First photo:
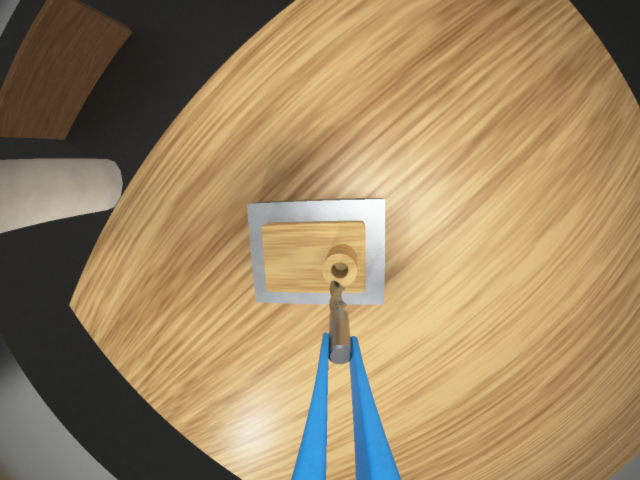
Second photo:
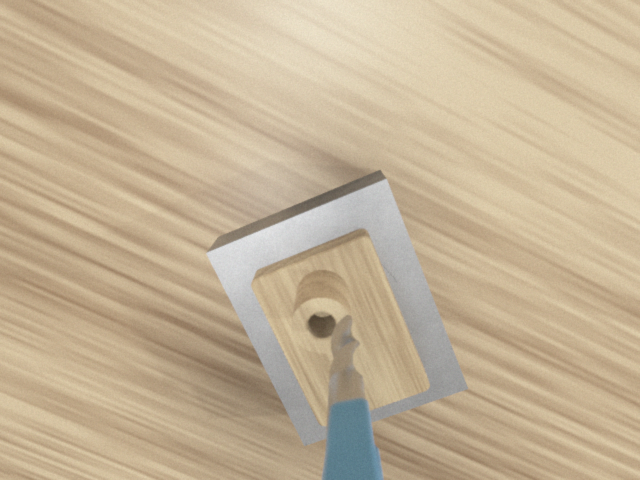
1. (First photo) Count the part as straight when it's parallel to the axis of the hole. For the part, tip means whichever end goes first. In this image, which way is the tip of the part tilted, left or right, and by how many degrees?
Left, 5 degrees
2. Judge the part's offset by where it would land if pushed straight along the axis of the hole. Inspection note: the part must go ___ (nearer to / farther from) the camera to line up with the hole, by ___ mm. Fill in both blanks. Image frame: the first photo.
Nearer to, 7.8 mm
